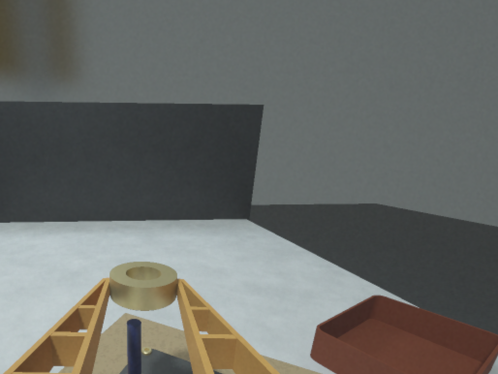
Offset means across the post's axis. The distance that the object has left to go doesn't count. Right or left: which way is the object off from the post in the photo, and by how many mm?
Right, 3.9 mm
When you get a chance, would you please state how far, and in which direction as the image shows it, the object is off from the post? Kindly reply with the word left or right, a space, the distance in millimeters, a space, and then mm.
right 3.9 mm
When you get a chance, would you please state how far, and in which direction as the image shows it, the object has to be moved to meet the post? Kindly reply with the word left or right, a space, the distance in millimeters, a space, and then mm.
left 3.9 mm
